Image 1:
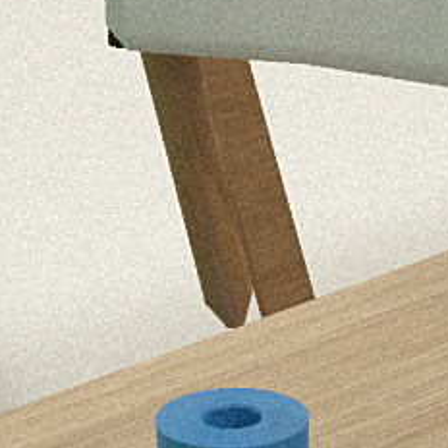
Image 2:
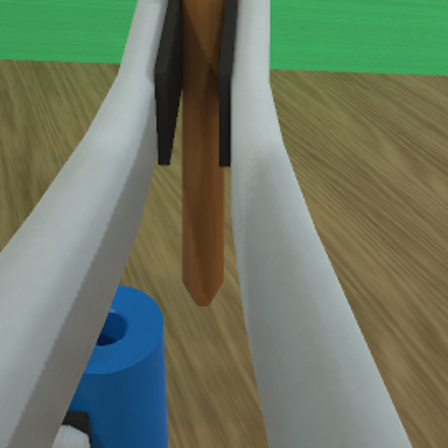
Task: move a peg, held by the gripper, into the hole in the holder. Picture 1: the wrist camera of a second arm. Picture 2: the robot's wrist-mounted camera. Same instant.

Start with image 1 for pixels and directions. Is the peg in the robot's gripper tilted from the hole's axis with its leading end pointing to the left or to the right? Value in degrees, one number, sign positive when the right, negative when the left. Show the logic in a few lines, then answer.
Leading end at [235, 324]
20 mm back along its center line: [188, 135]
If it were straight, that would be at [229, 130]
The difference has a component of 41.2 px to the left
At about 10.16 px/mm, that's 41.2 / 10.16 = 4.1 mm
Its tail end leans asin(4.1 / 20) = 12° that way, so its leading end points to the right
Answer: 12
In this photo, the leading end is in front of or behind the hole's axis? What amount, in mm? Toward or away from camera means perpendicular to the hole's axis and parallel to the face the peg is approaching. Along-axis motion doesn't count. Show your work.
Image 1: leading end at [235, 324], hole at [232, 416]
Image 2: leading end at [203, 302], hole at [104, 326]
Let g be the gap along the axis, d the offset away from image 1's camera, and s the offset to the right in image 1
s ≈ 0.6 mm
In image 1 it looks 9.7 mm out along the axis: 0.92 g + 0.39 d = 9.7
In image 2 it looks 12.4 mm across the axis (right is positive): 0.98 d - 0.21 s = 12.4
Solving: g = 5.1 mm, d = 12.8 mm
Answer: 12.8 mm behind
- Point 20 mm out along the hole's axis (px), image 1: [225, 211]
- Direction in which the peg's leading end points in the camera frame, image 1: [0.20, 0.87, 0.45]
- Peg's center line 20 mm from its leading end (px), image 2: [203, 155]
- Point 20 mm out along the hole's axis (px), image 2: [95, 202]
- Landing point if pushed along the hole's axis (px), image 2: [203, 332]
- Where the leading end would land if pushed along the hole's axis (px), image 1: [237, 369]
